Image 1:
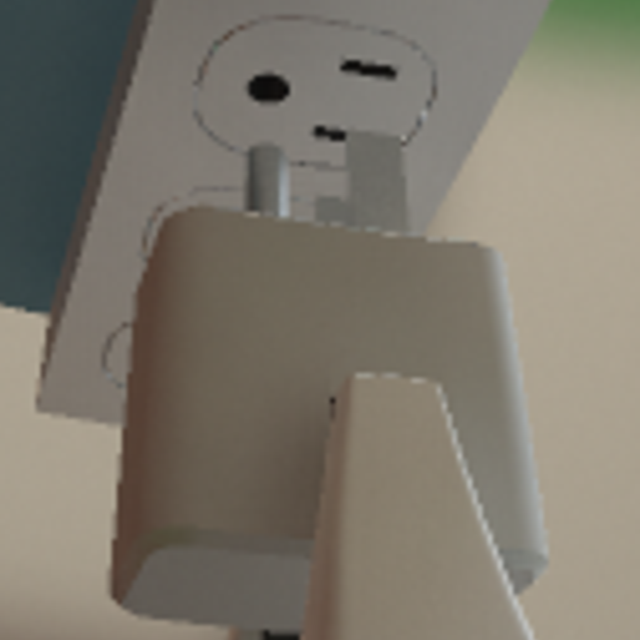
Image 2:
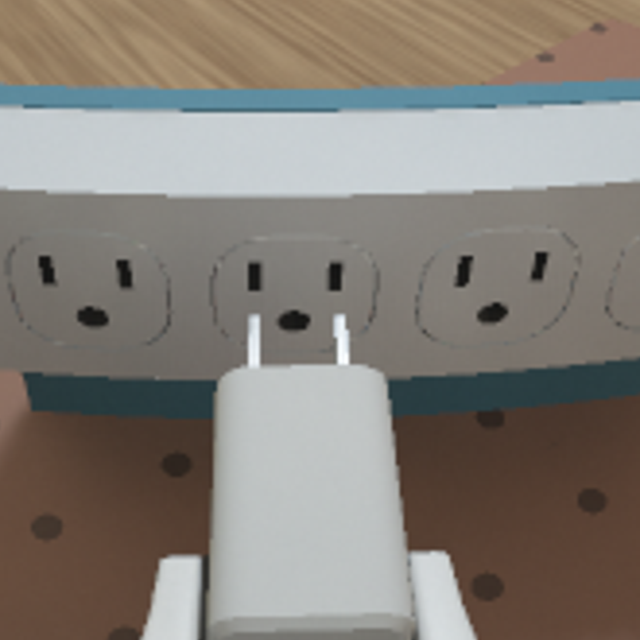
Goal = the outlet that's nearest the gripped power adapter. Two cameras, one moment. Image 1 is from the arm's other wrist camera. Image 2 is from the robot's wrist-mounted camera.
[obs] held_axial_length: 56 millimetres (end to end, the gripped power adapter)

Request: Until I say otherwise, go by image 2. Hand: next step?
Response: It's lined up and straight, so slide it straight in.
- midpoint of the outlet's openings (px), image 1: [314, 96]
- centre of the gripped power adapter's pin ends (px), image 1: [314, 161]
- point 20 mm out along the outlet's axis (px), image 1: [317, 220]
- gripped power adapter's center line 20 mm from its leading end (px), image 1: [318, 296]
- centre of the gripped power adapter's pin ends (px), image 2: [295, 349]
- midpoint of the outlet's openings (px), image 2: [294, 298]
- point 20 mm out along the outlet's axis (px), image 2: [298, 393]
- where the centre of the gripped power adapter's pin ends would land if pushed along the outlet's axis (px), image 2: [294, 299]
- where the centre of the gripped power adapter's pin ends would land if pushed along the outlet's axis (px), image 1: [312, 96]
